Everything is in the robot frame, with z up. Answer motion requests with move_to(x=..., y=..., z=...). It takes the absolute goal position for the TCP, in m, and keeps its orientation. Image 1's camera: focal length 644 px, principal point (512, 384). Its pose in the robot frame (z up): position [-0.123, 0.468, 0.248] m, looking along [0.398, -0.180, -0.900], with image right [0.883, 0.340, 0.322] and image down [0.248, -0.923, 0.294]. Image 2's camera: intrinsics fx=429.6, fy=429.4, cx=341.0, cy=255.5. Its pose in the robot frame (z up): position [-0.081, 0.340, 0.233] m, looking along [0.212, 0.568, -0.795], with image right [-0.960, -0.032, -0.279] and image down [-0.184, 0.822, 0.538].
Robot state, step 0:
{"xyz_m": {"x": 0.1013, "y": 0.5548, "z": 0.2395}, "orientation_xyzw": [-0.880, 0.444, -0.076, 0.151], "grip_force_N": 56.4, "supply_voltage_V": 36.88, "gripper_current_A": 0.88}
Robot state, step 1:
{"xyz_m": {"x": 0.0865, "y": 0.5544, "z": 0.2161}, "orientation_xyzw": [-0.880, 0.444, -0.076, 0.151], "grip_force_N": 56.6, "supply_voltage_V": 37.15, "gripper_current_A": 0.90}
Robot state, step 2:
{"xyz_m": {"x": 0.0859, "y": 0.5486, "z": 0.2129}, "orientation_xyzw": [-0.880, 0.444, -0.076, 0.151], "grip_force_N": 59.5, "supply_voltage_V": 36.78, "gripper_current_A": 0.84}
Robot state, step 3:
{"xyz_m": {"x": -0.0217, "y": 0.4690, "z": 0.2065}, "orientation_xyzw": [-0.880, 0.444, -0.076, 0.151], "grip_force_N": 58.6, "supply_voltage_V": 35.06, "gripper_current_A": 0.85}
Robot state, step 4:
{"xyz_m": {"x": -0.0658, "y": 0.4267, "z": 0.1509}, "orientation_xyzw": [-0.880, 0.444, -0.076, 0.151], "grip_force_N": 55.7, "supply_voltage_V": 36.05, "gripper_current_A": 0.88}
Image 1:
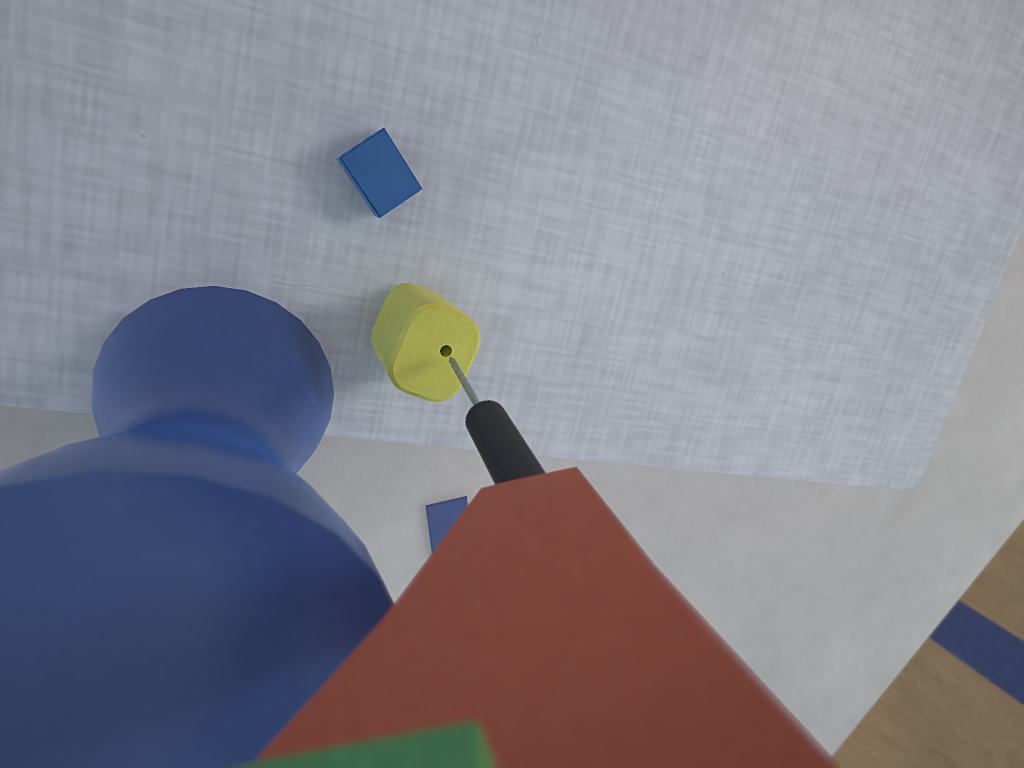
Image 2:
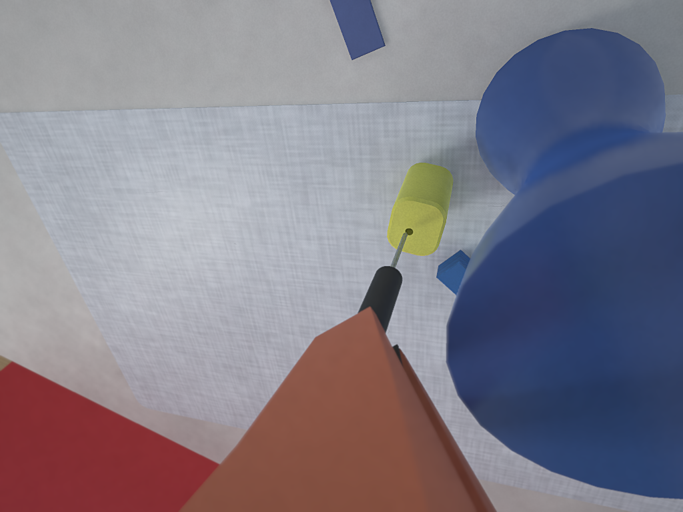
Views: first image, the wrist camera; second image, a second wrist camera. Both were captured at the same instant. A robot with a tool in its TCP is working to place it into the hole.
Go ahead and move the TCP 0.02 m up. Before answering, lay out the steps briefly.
Now at {"x": -0.0658, "y": 0.4267, "z": 0.1509}
Move by {"x": 0.0000, "y": 0.0000, "z": 0.0200}
x: -0.0658 + 0.0000 = -0.0658
y: 0.4267 + 0.0000 = 0.4267
z: 0.1509 + 0.0200 = 0.1709
Answer: move_to(x=-0.0658, y=0.4267, z=0.1709)
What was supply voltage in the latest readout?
36.05 V
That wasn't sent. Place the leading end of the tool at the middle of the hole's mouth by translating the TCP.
move_to(x=-0.0668, y=0.4277, z=0.1484)
